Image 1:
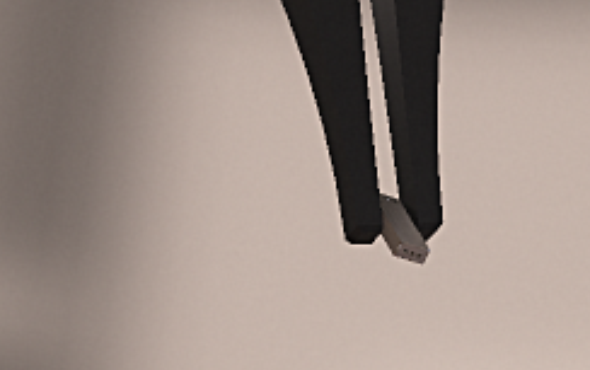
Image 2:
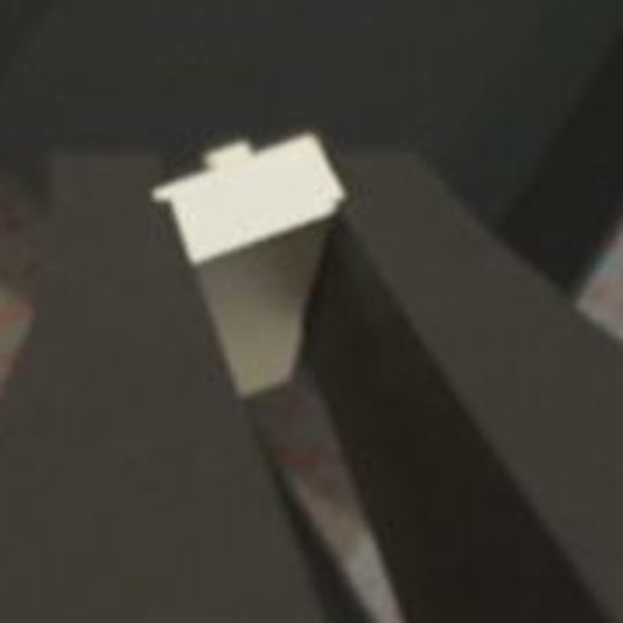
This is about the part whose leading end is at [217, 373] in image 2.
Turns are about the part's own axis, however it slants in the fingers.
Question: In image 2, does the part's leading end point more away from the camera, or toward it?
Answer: away
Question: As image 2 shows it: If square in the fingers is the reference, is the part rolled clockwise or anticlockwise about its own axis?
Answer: anticlockwise
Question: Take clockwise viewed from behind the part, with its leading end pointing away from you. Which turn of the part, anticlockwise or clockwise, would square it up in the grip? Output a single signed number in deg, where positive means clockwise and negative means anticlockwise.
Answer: 21
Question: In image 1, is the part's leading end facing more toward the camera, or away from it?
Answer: toward
